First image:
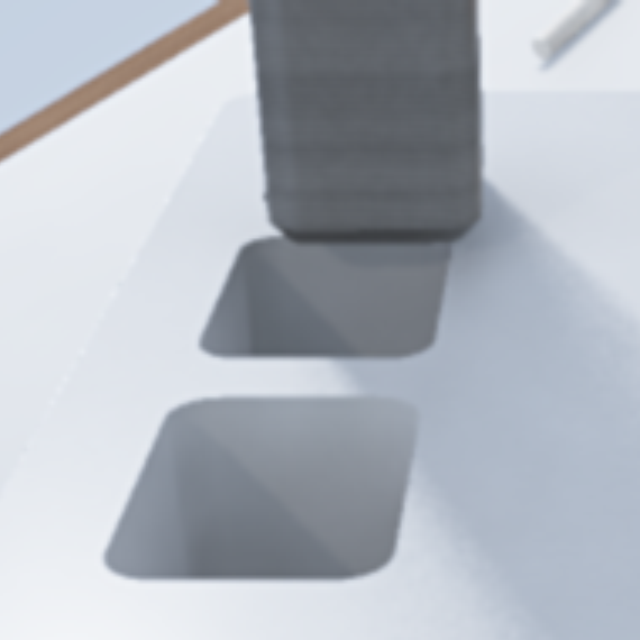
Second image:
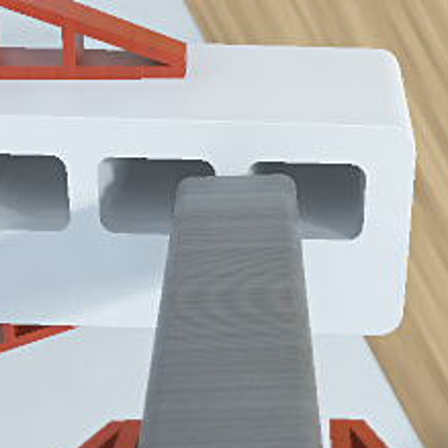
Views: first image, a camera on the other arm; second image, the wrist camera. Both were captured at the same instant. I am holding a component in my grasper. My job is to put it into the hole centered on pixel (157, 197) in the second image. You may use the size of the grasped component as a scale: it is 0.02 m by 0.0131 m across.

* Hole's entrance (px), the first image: (331, 292)
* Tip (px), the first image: (382, 205)
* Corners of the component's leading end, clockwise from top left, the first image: (311, 172), (467, 170), (462, 243), (286, 244)
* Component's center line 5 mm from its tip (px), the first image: (378, 126)
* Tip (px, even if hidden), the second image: (237, 211)
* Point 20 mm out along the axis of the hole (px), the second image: (141, 239)
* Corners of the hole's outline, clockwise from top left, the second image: (95, 156), (216, 160), (216, 236), (100, 232)
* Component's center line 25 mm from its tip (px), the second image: (236, 267)
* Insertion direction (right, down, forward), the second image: [0.04, -0.54, 0.84]
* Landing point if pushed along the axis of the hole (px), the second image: (237, 209)
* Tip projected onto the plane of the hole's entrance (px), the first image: (383, 215)

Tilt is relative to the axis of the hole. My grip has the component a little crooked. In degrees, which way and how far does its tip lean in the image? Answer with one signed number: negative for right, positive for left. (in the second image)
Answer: 3.3°

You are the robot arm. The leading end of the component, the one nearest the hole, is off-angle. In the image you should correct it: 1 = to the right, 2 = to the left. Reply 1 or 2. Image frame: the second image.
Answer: 1
